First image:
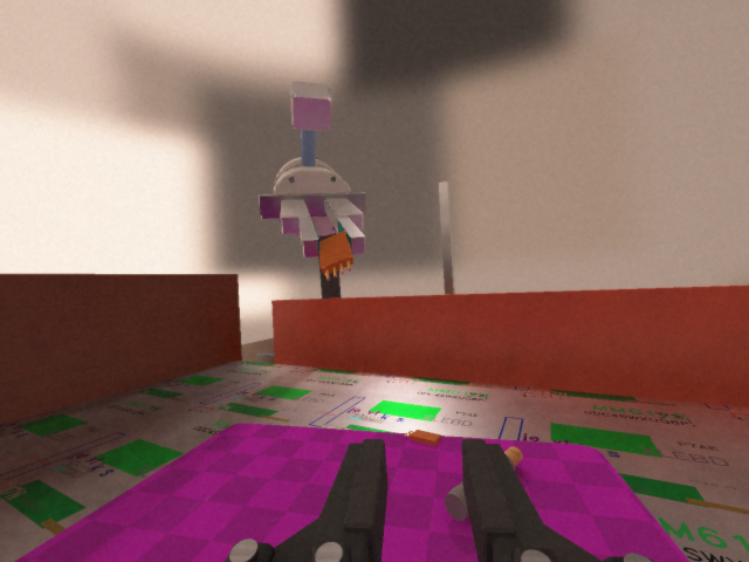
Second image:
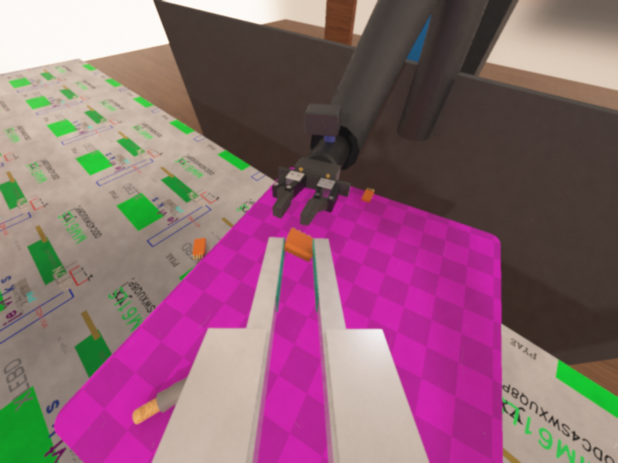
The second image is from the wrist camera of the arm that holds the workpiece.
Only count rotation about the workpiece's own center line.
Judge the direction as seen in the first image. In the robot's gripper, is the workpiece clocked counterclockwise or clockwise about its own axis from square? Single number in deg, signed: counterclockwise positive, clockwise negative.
24.9
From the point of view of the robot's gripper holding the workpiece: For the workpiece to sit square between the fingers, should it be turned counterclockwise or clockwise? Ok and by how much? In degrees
24.9° counterclockwise
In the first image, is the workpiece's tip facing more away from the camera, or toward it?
Toward
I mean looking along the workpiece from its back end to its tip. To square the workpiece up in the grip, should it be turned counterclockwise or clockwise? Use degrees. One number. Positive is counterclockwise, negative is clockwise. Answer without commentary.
24.9
